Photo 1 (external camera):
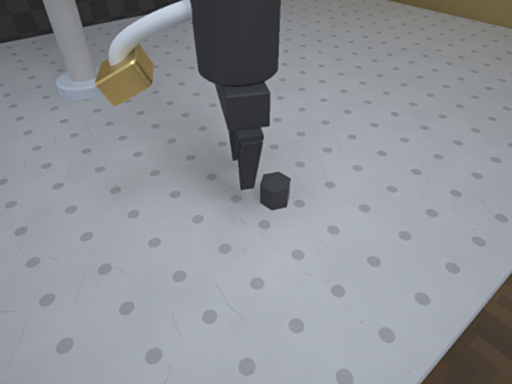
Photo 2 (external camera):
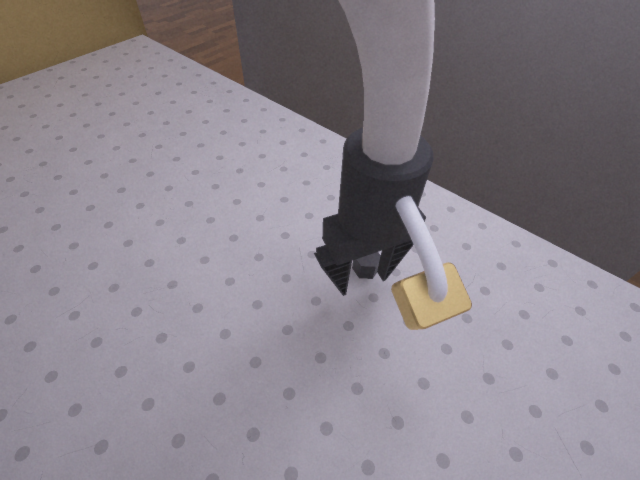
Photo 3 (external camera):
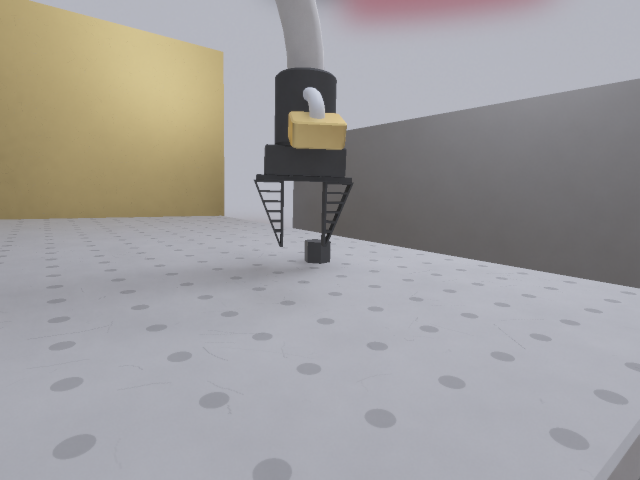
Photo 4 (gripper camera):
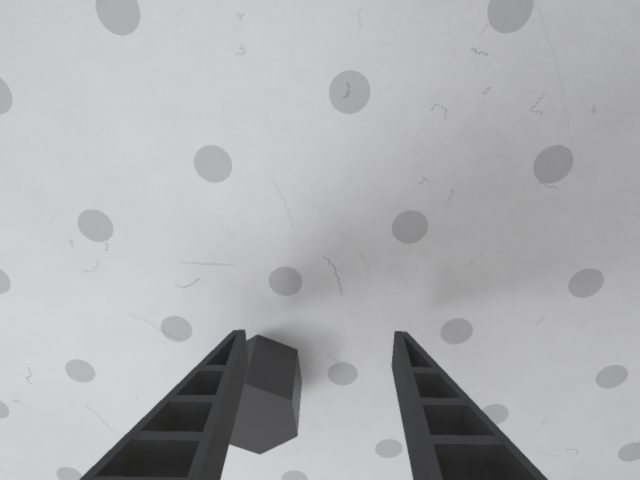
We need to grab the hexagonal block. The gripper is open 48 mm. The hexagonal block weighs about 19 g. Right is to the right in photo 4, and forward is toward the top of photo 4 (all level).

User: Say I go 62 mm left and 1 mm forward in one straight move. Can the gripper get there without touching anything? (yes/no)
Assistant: yes
